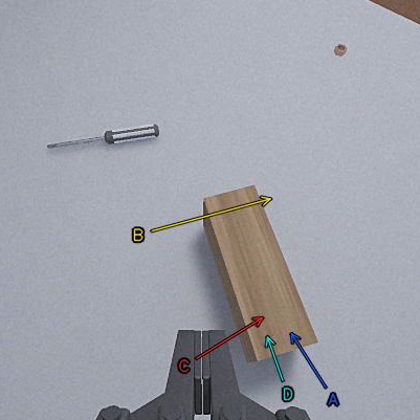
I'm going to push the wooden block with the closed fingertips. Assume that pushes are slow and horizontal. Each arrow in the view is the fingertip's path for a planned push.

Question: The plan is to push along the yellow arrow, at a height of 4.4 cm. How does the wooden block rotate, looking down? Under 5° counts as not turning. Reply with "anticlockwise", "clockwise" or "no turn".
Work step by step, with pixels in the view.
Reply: The push goes from (151, 231) to (270, 198).
In the view, it goes mostly right.
The center of mass is at (250, 273).
The push's line passes above the center of mass.
Pushing right, above the center of mass, turns it clockwise.
Answer: clockwise
